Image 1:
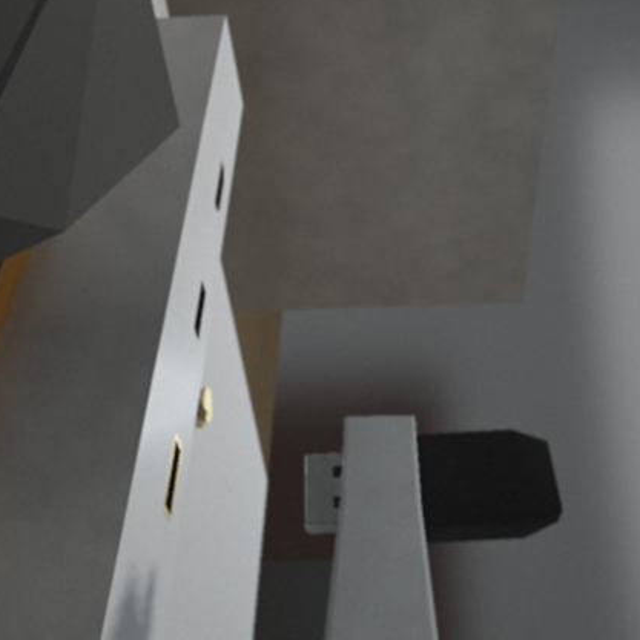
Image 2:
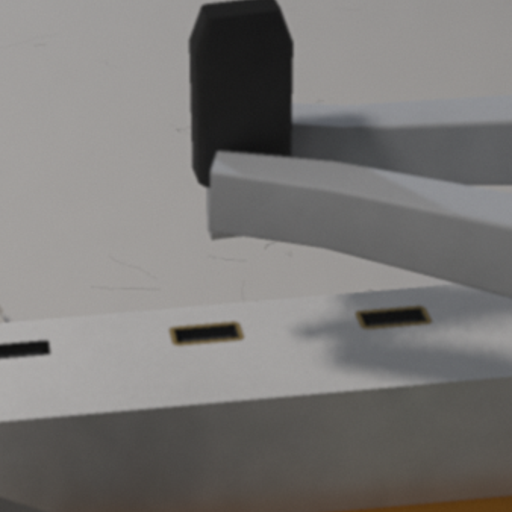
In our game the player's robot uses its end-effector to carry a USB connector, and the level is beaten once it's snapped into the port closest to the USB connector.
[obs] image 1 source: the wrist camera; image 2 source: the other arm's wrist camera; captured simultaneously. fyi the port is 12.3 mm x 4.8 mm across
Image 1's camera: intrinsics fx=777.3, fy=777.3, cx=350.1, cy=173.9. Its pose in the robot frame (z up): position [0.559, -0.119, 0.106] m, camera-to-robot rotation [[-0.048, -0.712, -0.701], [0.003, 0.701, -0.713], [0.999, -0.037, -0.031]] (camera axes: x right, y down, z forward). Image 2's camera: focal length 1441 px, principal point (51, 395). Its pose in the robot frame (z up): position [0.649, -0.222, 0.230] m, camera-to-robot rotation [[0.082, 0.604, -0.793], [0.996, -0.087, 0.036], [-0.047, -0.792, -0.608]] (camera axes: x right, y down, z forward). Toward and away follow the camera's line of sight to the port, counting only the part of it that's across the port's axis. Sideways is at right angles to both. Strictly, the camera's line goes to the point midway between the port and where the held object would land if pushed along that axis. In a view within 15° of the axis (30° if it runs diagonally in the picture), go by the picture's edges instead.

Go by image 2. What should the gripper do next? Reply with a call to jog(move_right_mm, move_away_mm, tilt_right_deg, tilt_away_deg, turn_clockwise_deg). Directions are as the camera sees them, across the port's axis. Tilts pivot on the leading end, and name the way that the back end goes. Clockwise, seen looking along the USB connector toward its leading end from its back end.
jog(-5.9, 2.6, 2, 0, 2)

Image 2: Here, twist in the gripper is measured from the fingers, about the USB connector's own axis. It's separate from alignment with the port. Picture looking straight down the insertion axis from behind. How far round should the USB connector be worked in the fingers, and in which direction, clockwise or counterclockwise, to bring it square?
21° clockwise

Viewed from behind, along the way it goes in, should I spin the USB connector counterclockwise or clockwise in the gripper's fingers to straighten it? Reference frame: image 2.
clockwise

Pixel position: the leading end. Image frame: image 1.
(306, 493)

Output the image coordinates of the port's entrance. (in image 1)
(173, 476)

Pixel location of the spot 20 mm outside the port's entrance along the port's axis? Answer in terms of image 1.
(282, 473)

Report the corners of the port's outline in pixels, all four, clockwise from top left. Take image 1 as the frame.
(175, 438), (180, 450), (170, 515), (164, 504)

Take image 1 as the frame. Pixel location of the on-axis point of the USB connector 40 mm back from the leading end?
(536, 481)

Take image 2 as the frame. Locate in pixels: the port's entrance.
(206, 333)

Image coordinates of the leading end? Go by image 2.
(241, 230)

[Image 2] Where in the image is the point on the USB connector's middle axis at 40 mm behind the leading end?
(240, 22)

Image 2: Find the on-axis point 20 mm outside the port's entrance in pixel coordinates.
(208, 245)

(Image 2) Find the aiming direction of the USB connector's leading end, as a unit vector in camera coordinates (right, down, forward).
[0.08, 0.79, 0.60]

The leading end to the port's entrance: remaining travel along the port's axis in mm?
24.9 mm

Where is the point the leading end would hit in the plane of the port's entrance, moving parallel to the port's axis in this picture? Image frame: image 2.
(236, 342)

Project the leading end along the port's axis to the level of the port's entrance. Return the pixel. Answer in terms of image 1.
(163, 497)

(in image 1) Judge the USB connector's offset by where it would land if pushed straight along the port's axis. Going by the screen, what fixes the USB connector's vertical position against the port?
Bring it higher

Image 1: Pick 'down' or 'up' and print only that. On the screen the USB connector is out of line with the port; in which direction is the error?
down
